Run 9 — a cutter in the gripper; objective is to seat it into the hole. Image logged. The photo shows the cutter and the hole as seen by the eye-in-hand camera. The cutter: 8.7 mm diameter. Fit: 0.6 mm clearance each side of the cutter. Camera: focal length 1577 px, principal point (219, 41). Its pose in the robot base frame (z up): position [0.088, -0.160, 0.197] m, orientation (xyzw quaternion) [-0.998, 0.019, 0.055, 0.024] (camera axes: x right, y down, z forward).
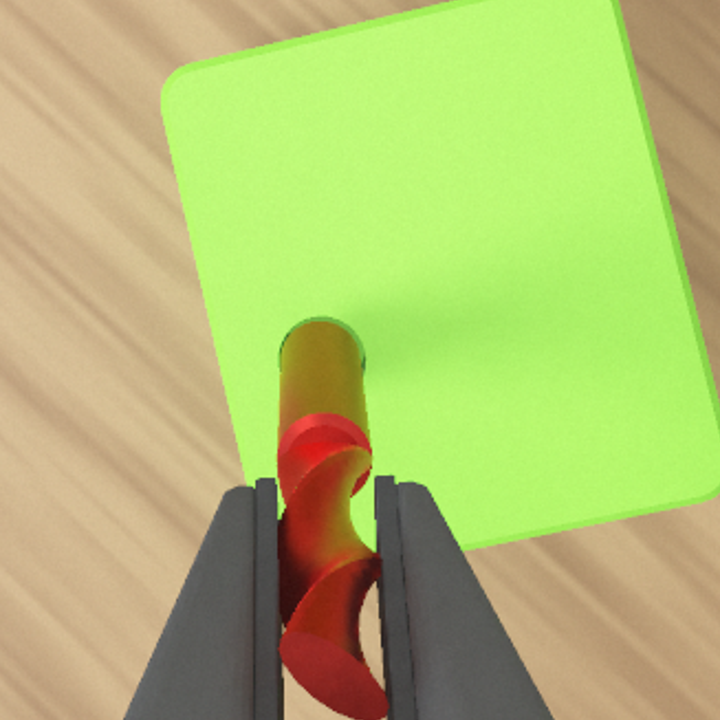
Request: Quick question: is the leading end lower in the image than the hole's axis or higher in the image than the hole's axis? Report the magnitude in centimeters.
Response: 0.1 cm higher
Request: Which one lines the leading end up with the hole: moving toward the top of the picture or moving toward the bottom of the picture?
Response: down
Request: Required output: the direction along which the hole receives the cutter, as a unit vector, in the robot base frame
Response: [0.00, 0.00, -1.00]
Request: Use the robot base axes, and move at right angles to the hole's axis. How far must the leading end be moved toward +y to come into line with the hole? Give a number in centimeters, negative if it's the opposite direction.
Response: -0.1
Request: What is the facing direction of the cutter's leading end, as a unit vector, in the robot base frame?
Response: [-0.05, 0.15, -0.99]
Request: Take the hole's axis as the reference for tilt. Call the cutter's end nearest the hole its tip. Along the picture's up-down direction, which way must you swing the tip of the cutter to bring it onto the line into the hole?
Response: Downward
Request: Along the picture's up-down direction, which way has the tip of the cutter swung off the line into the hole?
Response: Upward
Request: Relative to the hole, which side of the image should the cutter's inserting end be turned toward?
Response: Right
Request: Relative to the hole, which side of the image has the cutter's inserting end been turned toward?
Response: Left
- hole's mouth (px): (322, 360)
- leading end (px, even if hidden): (320, 357)
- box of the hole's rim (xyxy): [278, 316, 365, 404]
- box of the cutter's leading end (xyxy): [288, 326, 351, 387]
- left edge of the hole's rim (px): (278, 359)
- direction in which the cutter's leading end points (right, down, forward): [0.05, -0.10, 0.99]
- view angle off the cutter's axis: 17.2 degrees
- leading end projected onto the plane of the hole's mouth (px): (321, 353)
